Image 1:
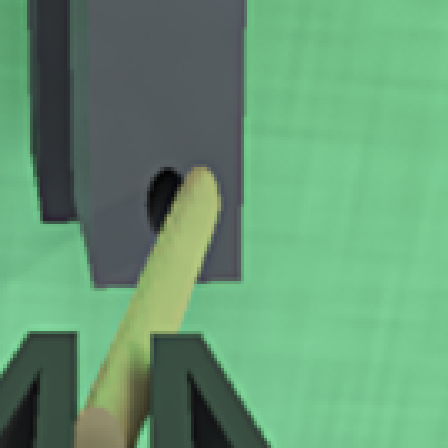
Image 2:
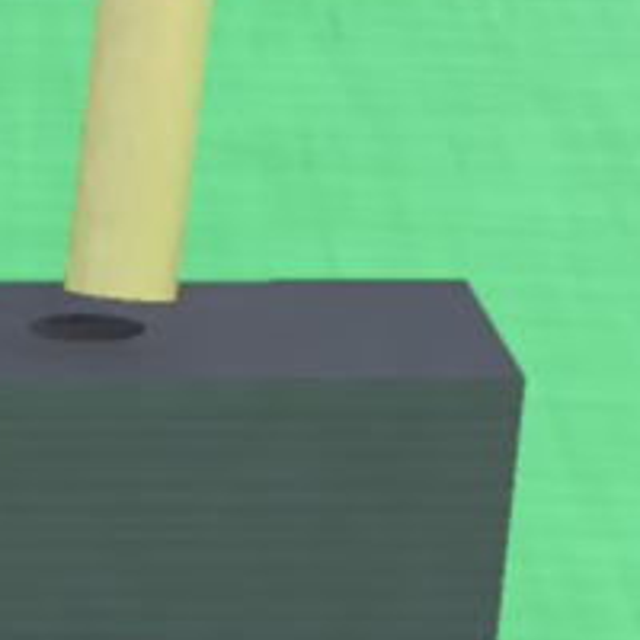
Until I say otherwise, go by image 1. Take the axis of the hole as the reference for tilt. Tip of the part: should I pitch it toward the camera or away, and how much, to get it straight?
Toward, 10°

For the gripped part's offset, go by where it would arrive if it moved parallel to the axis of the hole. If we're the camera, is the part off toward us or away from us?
toward us

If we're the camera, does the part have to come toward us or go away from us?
away from us

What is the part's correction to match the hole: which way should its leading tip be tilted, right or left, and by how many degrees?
Left, 12 degrees

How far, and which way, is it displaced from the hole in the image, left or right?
4 mm right

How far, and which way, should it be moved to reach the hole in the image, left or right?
4 mm left
